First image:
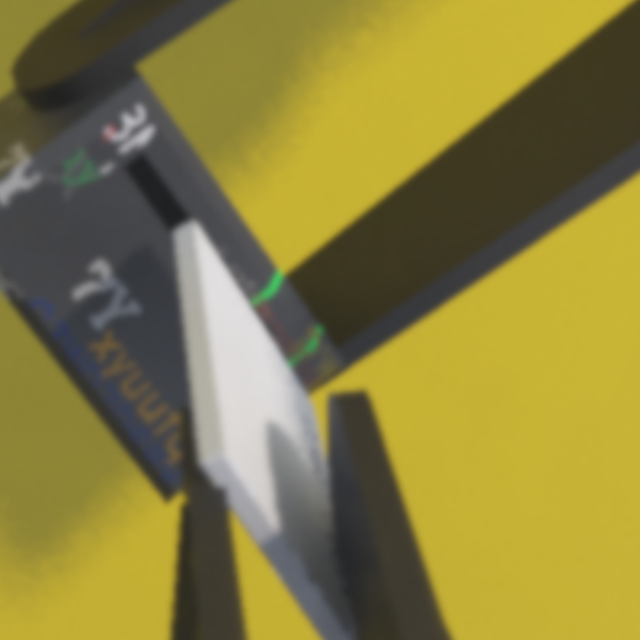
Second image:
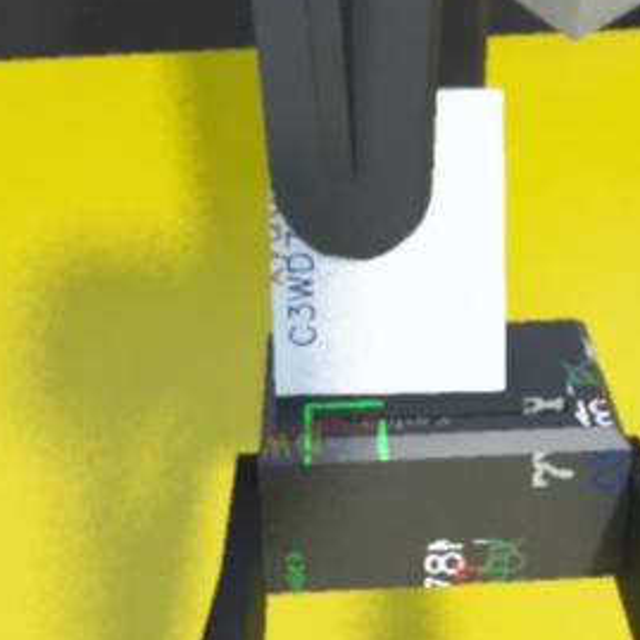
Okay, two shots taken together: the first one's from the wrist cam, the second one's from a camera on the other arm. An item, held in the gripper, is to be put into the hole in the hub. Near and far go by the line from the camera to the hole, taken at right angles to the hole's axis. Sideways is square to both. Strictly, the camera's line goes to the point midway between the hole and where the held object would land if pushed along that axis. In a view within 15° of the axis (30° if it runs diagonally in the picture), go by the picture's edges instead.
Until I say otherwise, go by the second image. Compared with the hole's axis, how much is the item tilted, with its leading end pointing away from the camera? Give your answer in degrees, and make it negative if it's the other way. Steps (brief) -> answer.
Leading end at (390, 389)
10 mm back along its center line: (388, 298)
If it were straight, that would be at (389, 309)
The difference has a component of 13.3 px away from the camera
At about 5.57 px/mm, that's 13.3 / 5.57 = 2.4 mm
Its back end leans asin(2.4 / 10) = 14° that way, so its leading end points toward the camera
Final answer: -14
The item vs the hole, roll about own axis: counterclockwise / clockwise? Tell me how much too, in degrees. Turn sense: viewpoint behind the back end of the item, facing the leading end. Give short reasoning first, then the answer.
Across its leading end, its midline runs from (276, 391) to (503, 386)
Matched to the hole, that would run from (276, 394) to (503, 384)
So it's rolled about 3° clockwise
Final answer: 3° clockwise
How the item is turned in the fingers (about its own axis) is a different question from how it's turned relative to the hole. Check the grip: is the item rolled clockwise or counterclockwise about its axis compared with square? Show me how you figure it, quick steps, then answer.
Across its leading end, its midline runs from (276, 391) to (503, 386)
Square in the fingers, that would run from (292, 370) to (496, 409)
So it's rolled about 27° counterclockwise
Final answer: Counterclockwise
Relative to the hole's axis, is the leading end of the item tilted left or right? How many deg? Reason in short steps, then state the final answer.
Leading end at (390, 389)
10 mm back along its center line: (388, 298)
If it were straight, that would be at (389, 309)
The difference has a component of 2.1 px left
At about 9.64 px/mm, that's 2.1 / 9.64 = 0.2 mm
Its back end leans asin(0.2 / 10) = 1° that way, so its leading end points right
Final answer: 1° right
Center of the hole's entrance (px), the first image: (200, 253)
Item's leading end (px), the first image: (245, 319)
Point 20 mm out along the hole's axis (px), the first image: (266, 353)
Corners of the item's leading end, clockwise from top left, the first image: (174, 229), (193, 219), (312, 404), (294, 414)
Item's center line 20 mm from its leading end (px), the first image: (270, 462)
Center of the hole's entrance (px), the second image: (454, 409)
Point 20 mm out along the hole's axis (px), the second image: (457, 247)
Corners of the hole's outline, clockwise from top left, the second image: (340, 406), (565, 397), (569, 412), (340, 422)
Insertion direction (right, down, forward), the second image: [0.01, 0.94, 0.35]
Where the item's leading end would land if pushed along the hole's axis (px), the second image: (390, 411)
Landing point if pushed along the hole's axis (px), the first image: (236, 305)
